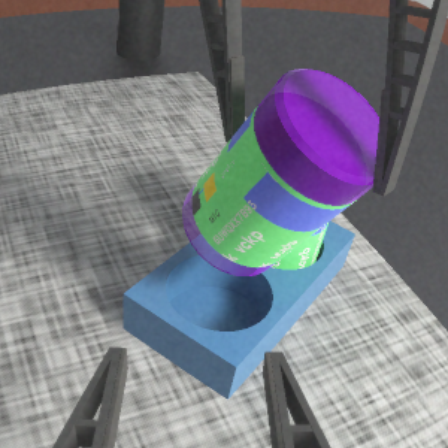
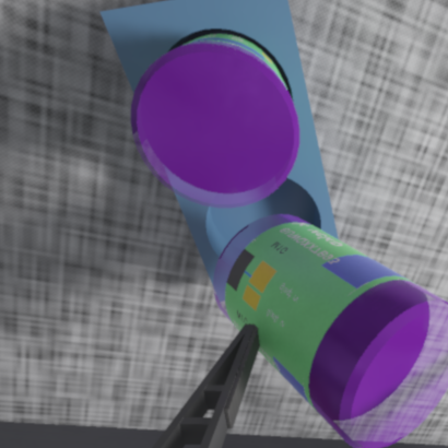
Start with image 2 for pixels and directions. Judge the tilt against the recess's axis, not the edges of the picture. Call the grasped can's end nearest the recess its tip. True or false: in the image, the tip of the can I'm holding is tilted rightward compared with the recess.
False
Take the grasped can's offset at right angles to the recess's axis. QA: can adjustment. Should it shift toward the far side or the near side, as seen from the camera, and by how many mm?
Near side, 1.0 mm
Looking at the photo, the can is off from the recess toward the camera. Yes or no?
No
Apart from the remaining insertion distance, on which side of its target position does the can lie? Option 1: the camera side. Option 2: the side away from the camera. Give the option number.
2
